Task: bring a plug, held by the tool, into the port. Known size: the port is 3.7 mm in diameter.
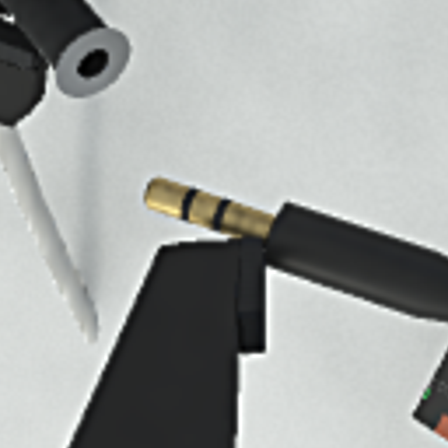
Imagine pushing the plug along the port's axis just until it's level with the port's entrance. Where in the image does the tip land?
(89, 115)

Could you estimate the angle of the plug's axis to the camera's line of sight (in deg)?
72°

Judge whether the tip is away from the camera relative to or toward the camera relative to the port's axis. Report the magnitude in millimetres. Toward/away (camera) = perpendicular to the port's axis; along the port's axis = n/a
Away, 6.3 mm

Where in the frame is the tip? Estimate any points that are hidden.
(149, 190)

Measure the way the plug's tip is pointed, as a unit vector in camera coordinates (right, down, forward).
[-0.93, -0.32, 0.20]

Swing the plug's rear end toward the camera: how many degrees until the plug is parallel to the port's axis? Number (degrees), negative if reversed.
13

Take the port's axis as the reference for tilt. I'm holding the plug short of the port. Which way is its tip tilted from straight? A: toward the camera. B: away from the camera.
A

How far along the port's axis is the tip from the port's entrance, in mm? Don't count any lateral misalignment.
12.2 mm

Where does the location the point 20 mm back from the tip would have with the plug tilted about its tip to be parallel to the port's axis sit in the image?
(259, 330)

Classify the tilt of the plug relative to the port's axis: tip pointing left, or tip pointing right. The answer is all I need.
Left

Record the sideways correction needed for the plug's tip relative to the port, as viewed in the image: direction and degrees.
Right, 31°

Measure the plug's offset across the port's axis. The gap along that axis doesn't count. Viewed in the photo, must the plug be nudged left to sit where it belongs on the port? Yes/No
No
